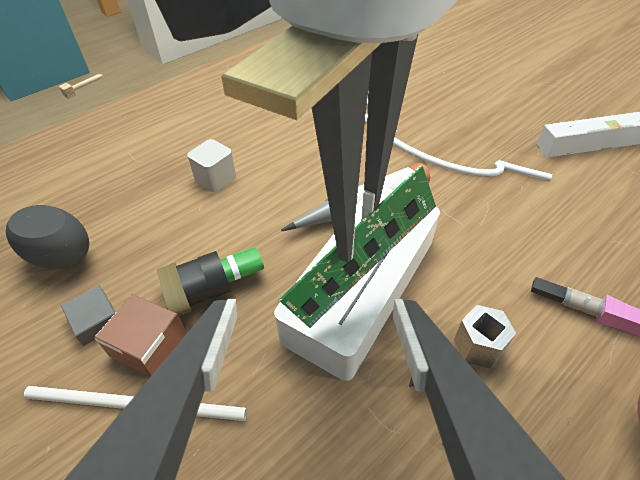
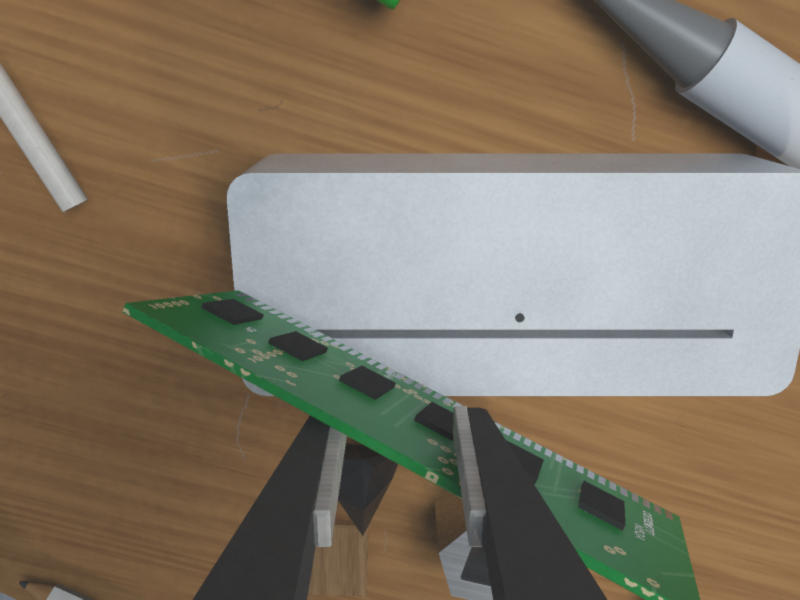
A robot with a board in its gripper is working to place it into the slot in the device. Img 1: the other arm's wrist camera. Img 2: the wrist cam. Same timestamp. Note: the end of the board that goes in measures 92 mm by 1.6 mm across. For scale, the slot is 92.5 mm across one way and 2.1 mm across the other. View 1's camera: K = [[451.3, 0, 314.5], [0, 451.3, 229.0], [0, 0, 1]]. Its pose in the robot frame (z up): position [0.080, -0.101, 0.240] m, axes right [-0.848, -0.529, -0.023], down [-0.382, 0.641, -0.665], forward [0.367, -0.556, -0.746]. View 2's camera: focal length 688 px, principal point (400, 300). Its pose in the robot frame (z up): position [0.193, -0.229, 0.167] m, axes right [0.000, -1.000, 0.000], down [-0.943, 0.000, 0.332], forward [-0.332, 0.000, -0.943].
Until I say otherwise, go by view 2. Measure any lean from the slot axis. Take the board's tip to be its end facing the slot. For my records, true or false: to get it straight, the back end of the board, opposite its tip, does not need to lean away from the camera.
False
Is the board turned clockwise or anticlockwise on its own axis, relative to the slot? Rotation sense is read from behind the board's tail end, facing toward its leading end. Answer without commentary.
Clockwise
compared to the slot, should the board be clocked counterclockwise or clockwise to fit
counterclockwise
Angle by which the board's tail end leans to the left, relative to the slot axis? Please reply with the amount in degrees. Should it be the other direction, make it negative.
+12
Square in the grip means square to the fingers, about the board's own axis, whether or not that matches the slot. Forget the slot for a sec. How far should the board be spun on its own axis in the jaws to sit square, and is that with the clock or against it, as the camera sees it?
24 degrees against the clock
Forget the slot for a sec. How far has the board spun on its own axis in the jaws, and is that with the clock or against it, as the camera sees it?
24 degrees with the clock
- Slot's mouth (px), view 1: (379, 264)
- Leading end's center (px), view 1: (373, 265)
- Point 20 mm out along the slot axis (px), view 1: (382, 242)
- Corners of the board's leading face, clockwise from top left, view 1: (311, 323), (431, 208), (433, 209), (313, 325)
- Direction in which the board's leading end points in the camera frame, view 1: [0.39, 0.52, 0.76]
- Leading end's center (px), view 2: (438, 397)
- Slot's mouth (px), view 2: (518, 334)
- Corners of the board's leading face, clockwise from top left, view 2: (248, 294), (666, 509), (662, 517), (245, 302)
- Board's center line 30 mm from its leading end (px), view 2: (389, 439)
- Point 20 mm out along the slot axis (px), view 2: (536, 374)
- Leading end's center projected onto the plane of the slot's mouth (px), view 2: (433, 350)
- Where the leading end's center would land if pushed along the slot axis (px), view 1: (370, 289)
